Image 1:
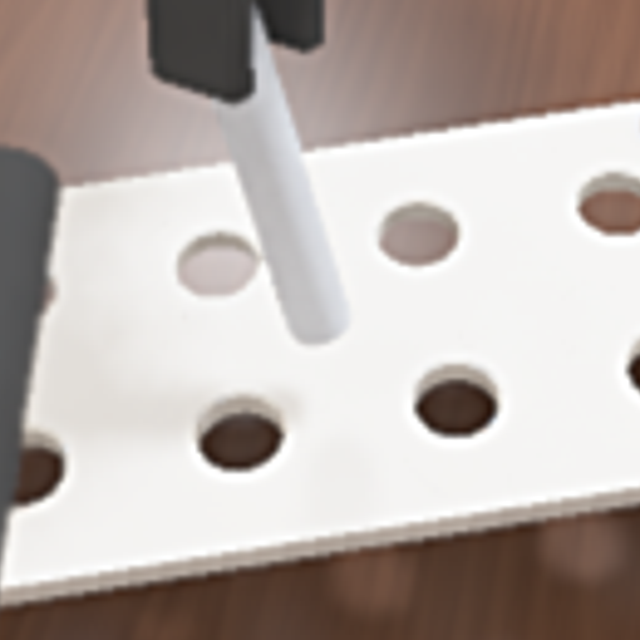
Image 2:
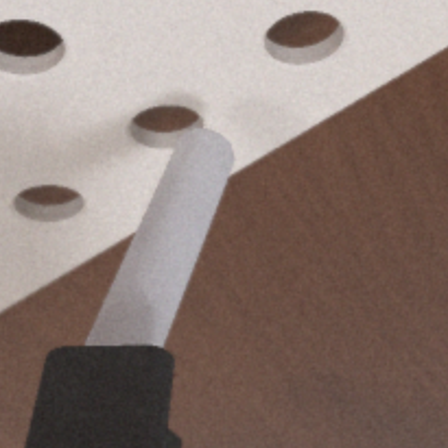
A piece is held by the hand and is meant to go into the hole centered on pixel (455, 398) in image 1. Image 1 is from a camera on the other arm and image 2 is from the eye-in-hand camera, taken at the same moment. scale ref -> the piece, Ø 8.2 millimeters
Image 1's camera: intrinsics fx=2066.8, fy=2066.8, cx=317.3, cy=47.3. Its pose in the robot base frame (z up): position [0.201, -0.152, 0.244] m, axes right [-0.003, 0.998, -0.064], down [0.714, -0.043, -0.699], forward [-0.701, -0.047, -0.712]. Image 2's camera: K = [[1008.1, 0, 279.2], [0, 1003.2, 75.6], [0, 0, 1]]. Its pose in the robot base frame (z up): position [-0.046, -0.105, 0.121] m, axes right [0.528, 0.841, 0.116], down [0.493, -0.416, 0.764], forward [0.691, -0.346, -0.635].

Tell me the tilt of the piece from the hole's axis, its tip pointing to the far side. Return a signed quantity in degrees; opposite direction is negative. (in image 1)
-19.6
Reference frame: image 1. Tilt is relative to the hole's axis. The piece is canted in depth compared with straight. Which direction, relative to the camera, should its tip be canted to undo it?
Away from the camera
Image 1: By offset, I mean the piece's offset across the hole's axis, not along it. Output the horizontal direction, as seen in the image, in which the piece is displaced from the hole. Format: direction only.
left
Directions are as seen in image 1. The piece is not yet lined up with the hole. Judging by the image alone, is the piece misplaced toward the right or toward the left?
Toward the left
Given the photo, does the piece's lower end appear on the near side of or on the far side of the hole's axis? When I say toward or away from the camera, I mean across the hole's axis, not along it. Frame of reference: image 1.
Far side
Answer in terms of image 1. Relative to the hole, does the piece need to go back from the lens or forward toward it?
Forward toward the lens, 3.0 mm.
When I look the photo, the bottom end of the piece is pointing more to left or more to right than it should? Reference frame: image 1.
right
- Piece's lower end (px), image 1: (322, 328)
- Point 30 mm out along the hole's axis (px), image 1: (451, 247)
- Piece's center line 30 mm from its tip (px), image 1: (254, 119)
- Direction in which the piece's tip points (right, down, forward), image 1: [0.26, 0.87, 0.42]
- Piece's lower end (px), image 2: (207, 148)
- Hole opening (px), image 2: (304, 41)
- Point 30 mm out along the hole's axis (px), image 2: (337, 223)
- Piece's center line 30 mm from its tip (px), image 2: (132, 326)
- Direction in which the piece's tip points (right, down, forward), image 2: [0.23, -0.63, 0.74]
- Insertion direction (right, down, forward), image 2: [-0.12, -0.76, 0.63]
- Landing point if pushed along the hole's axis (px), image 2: (201, 80)
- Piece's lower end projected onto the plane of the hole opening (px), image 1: (328, 386)
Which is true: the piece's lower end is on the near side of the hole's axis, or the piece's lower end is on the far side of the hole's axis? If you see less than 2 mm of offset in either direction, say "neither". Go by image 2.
Far side
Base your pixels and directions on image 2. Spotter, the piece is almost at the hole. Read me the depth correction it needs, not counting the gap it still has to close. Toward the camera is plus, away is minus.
+5.5 mm
